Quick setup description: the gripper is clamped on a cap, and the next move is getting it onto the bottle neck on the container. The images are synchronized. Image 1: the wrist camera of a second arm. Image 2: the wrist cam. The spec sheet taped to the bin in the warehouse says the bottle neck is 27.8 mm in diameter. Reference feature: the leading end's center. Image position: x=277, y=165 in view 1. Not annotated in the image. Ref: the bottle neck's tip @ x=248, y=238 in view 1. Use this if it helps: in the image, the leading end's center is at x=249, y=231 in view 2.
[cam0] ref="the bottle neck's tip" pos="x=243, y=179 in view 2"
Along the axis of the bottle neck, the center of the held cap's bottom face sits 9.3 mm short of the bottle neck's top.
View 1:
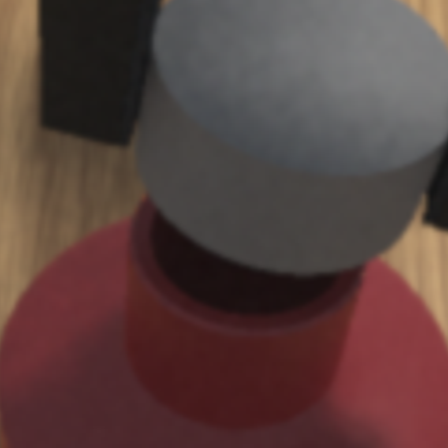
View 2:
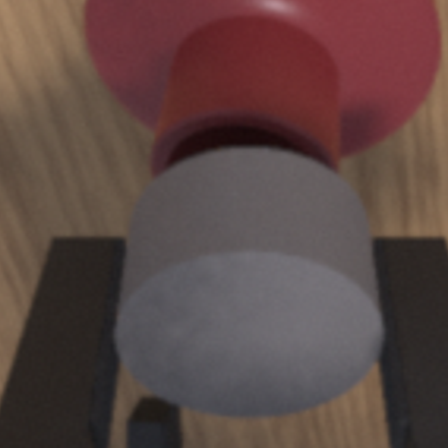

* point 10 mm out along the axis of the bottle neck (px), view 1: x=258, y=174
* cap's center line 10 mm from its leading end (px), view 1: x=300, y=92
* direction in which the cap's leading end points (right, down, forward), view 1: [-0.14, 0.51, 0.85]
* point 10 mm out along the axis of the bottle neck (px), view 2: x=235, y=246
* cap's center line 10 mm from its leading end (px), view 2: x=249, y=307
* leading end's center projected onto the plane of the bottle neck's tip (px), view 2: x=255, y=169
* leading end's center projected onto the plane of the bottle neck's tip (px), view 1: x=267, y=226
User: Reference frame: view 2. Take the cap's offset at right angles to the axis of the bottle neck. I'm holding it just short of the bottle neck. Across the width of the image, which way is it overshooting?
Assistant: To the right.
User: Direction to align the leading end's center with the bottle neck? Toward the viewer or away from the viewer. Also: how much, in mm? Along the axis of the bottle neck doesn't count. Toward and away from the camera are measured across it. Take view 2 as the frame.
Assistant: away, 2.6 mm
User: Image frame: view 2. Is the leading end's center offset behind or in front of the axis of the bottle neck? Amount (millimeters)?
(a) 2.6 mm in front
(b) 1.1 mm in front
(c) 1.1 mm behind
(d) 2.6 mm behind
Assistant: a
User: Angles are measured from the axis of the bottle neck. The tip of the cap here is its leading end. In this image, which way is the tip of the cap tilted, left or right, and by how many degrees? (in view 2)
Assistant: Left, 6 degrees
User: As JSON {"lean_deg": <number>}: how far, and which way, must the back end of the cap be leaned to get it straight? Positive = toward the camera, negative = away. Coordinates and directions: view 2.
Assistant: {"lean_deg": -3}
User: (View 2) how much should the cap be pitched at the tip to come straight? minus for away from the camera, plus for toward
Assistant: +3°
